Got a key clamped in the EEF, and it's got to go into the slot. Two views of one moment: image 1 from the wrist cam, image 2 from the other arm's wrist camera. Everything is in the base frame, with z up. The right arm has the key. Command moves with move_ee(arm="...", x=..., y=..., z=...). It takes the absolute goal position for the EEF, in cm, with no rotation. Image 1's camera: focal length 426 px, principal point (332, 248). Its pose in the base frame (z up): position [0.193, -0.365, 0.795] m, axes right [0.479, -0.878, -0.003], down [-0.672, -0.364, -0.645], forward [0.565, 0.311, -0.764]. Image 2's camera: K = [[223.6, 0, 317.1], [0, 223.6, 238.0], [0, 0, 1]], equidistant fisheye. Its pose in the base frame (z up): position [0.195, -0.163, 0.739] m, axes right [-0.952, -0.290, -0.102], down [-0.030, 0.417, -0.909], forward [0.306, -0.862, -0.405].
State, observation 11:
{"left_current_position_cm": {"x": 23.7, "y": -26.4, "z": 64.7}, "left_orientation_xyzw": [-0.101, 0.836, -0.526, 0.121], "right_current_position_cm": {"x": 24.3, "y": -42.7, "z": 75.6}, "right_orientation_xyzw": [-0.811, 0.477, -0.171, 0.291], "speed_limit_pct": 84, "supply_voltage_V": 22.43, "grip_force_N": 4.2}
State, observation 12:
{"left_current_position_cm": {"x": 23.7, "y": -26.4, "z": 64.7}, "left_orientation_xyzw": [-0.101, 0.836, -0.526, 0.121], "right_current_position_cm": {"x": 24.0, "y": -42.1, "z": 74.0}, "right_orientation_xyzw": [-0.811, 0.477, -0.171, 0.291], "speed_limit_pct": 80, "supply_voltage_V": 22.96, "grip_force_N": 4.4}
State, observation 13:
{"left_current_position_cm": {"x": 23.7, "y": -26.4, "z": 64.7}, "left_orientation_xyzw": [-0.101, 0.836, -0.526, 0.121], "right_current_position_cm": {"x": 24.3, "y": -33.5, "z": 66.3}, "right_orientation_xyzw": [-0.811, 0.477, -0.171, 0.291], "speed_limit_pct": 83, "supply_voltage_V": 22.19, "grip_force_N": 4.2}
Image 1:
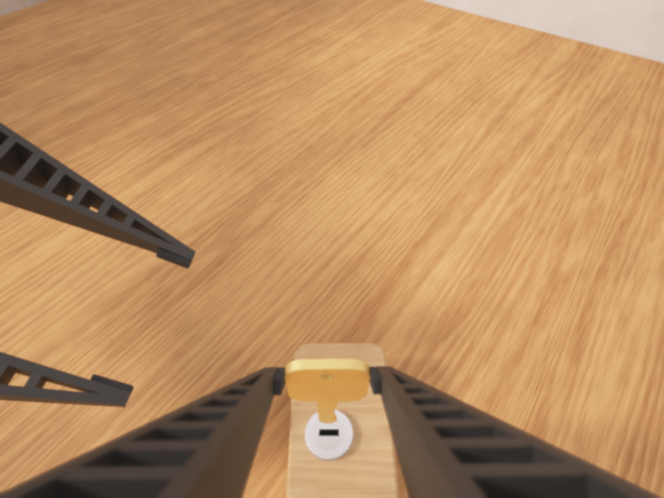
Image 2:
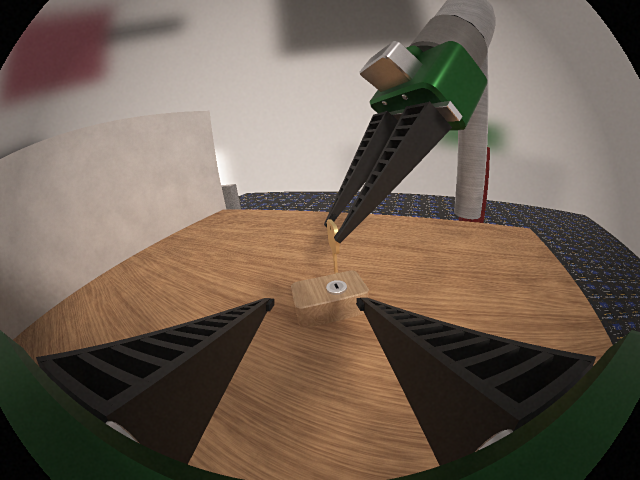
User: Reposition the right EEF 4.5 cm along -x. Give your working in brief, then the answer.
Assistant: Now at {"x": 24.3, "y": -33.5, "z": 66.3}
Move by {"x": -4.5, "y": 0.0, "z": 0.0}
x: 24.3 - 4.5 = 19.8
y: -33.5 + 0.0 = -33.5
z: 66.3 + 0.0 = 66.3
Answer: move_ee(arm="right", x=19.8, y=-33.5, z=66.3)

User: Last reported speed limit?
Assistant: 83%

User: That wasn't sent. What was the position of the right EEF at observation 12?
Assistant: {"x": 24.0, "y": -42.1, "z": 74.0}
